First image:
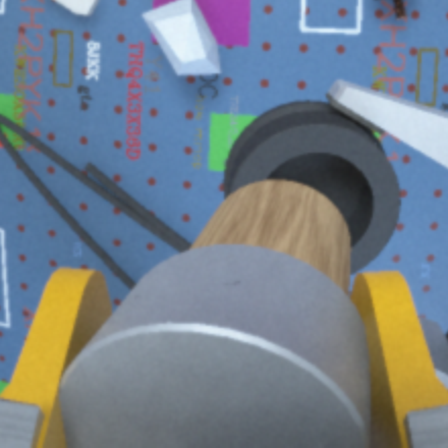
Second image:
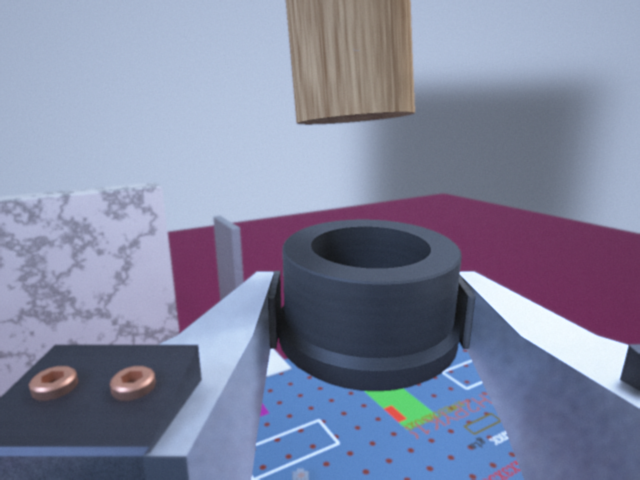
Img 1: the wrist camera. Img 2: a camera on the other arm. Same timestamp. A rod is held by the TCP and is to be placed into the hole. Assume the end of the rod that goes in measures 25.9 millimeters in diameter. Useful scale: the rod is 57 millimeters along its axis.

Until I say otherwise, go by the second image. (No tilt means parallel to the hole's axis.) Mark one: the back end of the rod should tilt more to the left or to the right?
right

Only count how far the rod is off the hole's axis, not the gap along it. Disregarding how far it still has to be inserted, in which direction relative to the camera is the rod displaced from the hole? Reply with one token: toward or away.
away

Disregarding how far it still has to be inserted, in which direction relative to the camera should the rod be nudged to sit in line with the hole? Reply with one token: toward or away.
toward

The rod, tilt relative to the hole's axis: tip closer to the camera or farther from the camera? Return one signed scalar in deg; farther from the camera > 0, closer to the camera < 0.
-8

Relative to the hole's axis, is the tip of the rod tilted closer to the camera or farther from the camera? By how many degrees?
8° closer
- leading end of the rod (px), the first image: (277, 247)
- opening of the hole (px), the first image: (315, 208)
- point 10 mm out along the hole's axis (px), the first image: (320, 224)
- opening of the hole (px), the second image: (370, 244)
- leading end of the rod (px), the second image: (355, 118)
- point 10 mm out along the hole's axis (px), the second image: (372, 200)
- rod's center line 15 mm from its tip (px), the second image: (350, 46)
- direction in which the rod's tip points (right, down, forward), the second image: [0.08, 0.98, 0.19]
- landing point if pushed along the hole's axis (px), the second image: (352, 231)
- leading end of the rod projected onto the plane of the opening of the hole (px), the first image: (271, 201)
